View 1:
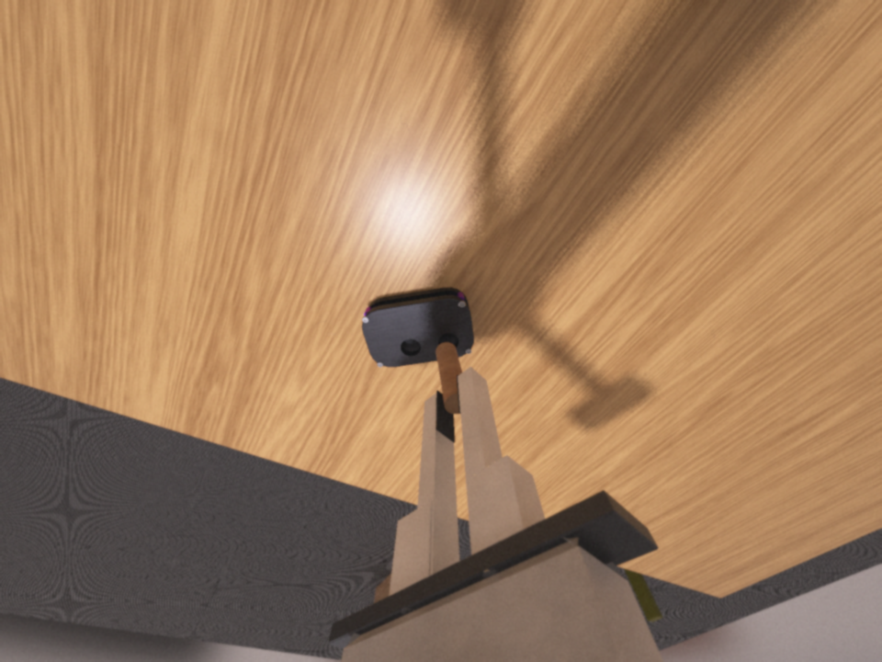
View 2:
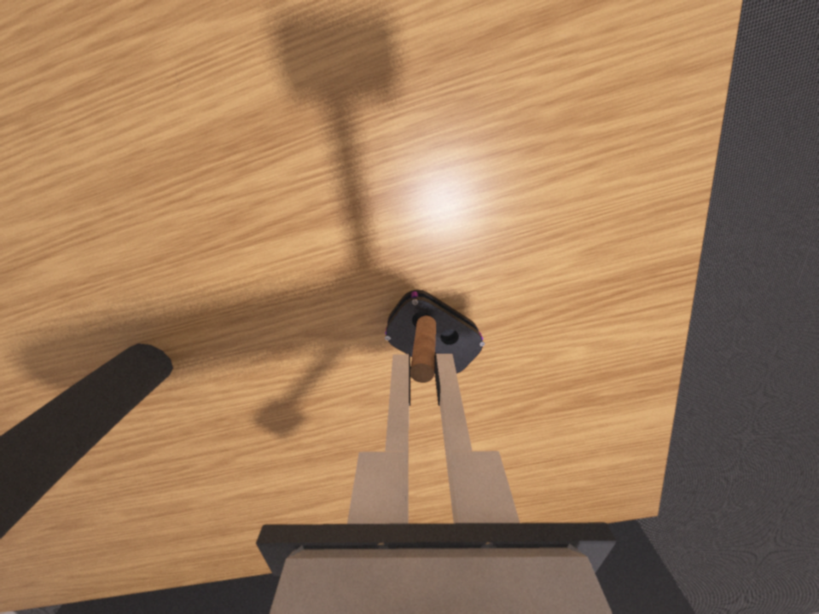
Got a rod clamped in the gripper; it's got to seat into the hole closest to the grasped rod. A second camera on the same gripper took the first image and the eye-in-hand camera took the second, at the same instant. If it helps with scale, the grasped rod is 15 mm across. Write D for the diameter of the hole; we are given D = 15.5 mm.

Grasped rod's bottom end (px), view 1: (446, 351)
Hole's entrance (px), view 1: (448, 341)
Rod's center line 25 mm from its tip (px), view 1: (450, 370)
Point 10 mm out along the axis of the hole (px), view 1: (449, 349)
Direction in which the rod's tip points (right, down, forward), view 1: [-0.10, -0.44, 0.89]
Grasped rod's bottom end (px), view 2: (426, 324)
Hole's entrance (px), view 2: (421, 320)
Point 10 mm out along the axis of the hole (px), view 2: (421, 326)
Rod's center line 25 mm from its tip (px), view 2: (424, 342)
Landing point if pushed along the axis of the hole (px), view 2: (426, 319)
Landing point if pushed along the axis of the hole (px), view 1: (445, 345)
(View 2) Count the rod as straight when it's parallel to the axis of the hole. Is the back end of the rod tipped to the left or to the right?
left
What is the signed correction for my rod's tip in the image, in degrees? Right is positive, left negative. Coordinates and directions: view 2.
-6°
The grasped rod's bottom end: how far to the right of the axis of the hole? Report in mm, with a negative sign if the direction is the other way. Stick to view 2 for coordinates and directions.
3.8
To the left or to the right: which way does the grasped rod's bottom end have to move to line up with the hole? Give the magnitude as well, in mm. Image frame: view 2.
Left, 3.8 mm
